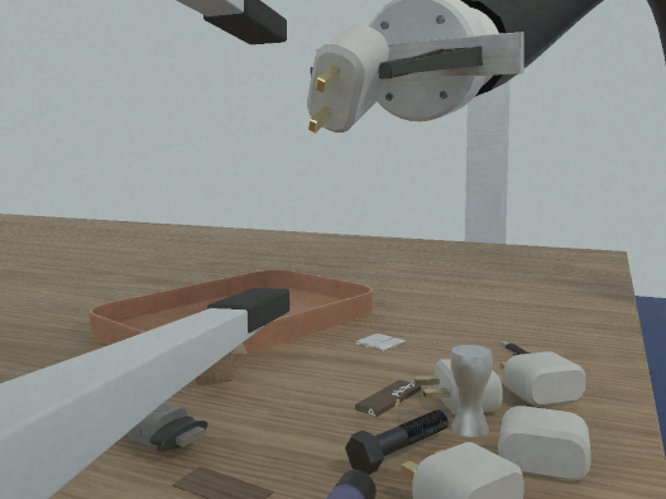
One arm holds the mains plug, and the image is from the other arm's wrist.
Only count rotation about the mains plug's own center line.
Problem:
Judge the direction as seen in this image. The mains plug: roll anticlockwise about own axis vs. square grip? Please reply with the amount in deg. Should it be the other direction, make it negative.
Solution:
-27
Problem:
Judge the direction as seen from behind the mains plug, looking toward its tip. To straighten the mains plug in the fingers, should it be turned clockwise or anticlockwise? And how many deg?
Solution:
Clockwise, 27 degrees
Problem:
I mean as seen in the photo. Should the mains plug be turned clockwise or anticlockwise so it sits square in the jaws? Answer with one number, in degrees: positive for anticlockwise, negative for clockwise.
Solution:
+27
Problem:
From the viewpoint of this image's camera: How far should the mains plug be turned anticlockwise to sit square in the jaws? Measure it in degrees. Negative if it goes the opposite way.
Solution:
+27
